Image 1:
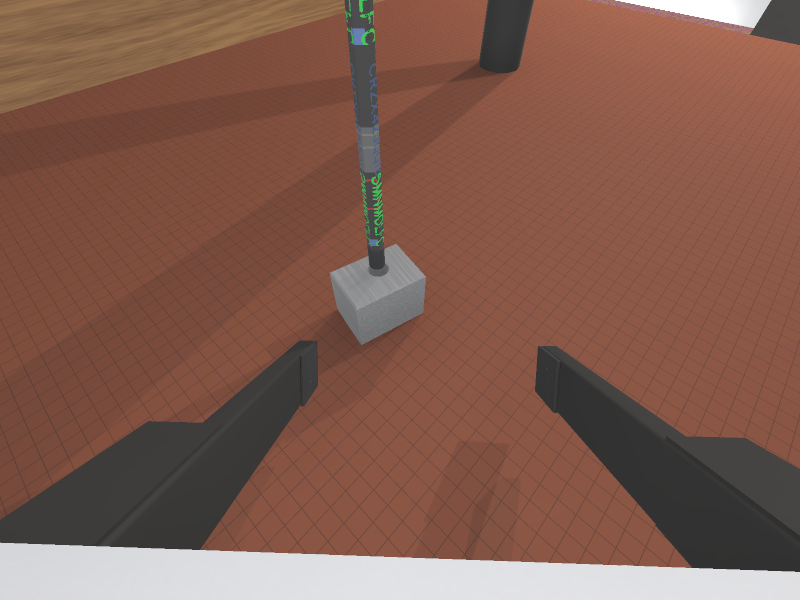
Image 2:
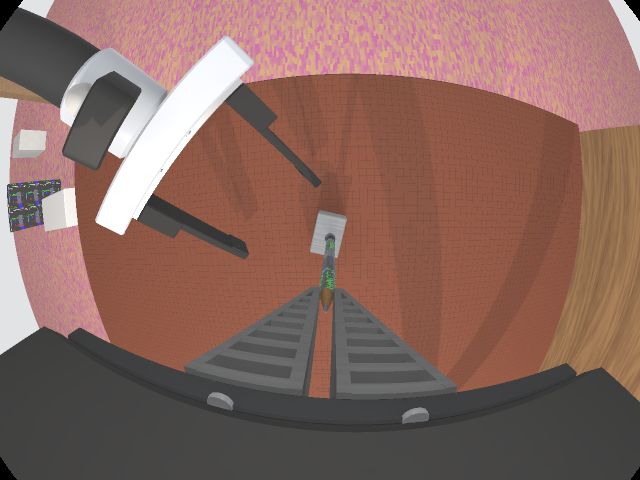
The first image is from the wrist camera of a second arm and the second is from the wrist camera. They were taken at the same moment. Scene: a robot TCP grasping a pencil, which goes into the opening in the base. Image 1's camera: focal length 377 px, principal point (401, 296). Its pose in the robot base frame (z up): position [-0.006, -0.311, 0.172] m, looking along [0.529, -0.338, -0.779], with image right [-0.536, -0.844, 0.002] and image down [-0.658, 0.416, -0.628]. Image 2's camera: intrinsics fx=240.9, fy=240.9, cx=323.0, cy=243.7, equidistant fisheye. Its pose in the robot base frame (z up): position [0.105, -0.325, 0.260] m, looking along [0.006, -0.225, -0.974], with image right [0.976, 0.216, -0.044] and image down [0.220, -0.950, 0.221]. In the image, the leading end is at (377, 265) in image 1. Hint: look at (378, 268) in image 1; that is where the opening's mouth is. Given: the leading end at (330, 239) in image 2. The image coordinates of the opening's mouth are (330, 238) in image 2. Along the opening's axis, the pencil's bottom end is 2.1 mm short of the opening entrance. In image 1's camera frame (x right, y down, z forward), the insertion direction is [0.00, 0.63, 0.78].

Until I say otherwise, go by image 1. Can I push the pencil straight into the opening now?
Yes. It's lined up and straight, so guide it straight in.
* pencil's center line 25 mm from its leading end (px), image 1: (374, 226)
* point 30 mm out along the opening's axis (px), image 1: (375, 222)
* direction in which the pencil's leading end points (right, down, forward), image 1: [0.00, 0.63, 0.78]
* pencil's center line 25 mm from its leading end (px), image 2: (330, 244)
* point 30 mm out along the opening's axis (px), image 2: (329, 245)
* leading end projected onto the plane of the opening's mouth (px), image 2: (330, 238)
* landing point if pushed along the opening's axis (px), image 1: (377, 267)
